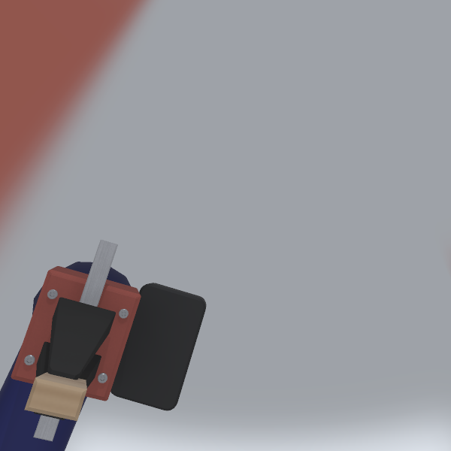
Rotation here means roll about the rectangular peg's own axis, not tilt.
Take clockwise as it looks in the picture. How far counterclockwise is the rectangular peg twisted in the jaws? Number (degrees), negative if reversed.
+1

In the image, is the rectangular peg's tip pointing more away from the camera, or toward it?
toward

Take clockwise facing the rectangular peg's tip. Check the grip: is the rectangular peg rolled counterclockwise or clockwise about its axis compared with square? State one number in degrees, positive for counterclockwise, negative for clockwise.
+1
